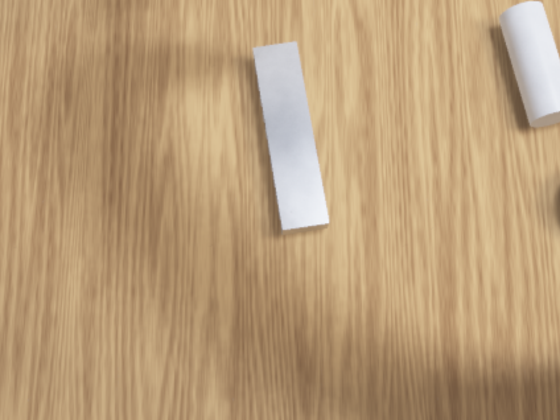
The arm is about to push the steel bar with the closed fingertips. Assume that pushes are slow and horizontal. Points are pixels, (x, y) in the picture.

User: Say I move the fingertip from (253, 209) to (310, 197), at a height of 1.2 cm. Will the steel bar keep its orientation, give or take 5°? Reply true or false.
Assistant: false
